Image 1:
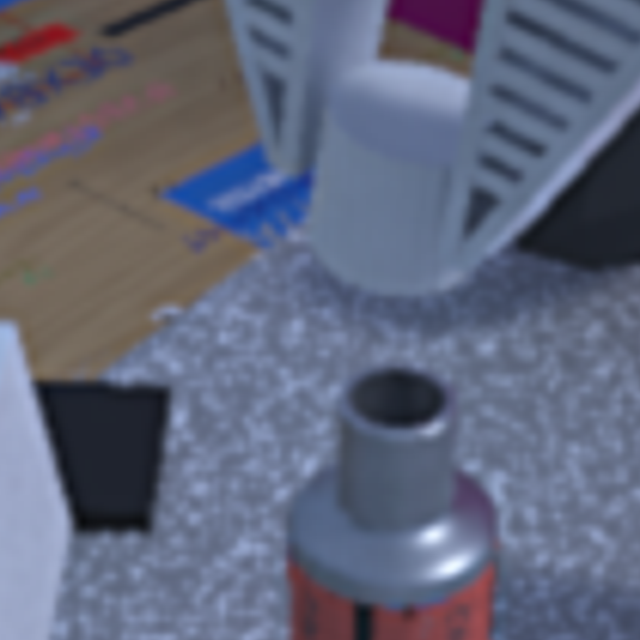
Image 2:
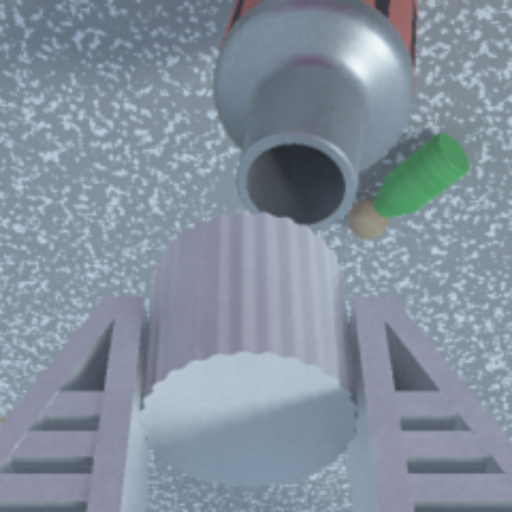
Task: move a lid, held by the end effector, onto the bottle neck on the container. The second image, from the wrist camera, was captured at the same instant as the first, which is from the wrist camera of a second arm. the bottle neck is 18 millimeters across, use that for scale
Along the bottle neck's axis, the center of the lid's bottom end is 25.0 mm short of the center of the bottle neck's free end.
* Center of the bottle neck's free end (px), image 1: [397, 398]
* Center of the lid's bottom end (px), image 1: [391, 242]
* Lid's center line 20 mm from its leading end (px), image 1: [413, 126]
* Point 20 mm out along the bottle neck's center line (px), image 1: [401, 287]
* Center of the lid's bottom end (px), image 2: [247, 287]
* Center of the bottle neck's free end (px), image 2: [295, 186]
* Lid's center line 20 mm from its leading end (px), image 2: [248, 409]
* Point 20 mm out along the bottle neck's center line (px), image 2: [279, 278]
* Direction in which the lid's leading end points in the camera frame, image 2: [0.00, -0.76, 0.65]
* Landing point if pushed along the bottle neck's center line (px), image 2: [272, 170]
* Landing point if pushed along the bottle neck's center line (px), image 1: [388, 382]

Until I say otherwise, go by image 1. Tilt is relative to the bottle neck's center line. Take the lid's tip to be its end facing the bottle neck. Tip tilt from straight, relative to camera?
4° away from the camera.

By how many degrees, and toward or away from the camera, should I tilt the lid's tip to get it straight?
4 degrees, toward the camera.

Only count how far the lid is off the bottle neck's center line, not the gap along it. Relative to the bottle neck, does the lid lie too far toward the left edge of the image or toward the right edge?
It lies too far toward the left edge.

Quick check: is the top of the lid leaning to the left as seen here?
No.

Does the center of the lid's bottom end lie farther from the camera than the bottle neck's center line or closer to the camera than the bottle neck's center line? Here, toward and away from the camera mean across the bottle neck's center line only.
Farther

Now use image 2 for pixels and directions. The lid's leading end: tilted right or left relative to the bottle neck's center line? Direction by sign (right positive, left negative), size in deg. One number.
-8

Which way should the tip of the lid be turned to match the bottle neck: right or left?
Right

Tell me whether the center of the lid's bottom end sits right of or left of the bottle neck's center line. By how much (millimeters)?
Left, 3.7 mm

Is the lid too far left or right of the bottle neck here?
left
